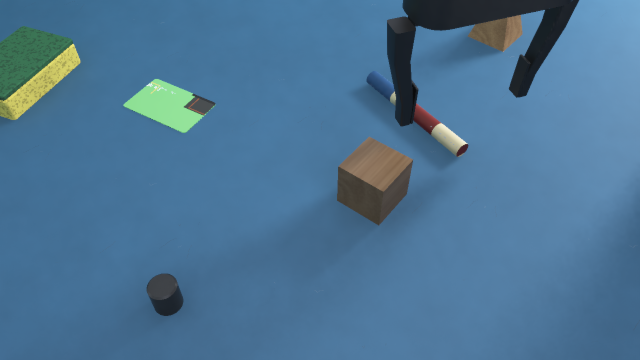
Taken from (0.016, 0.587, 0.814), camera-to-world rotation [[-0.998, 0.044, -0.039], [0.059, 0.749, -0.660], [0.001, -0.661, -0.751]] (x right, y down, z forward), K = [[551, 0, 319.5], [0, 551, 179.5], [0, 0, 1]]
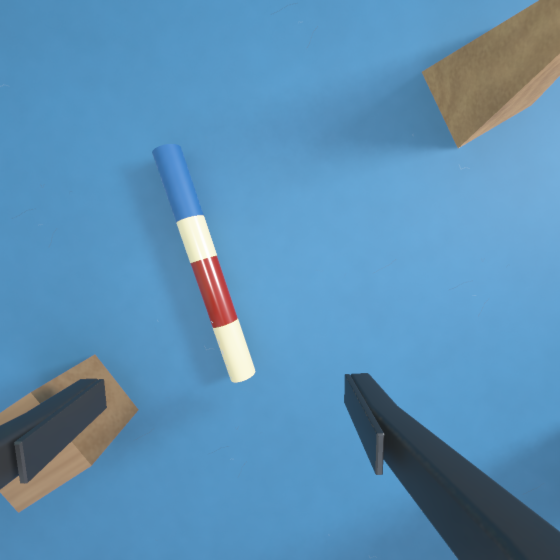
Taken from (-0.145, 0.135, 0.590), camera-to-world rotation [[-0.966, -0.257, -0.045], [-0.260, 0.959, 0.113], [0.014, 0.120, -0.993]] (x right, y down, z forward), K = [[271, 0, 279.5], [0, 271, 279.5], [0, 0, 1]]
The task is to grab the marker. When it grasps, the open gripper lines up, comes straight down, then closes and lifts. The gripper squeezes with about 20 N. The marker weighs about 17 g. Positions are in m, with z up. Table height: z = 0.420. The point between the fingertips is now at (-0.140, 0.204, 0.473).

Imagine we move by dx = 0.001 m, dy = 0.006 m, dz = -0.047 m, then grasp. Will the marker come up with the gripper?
Yes

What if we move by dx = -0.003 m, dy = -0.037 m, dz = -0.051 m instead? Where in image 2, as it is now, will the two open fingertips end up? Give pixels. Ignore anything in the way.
(173, 296) and (345, 293)

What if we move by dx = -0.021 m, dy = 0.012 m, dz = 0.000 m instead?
(146, 427) and (380, 422)

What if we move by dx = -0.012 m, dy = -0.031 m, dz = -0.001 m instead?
(146, 334) and (388, 329)

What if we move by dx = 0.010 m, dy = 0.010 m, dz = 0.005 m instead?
(72, 414) and (318, 408)
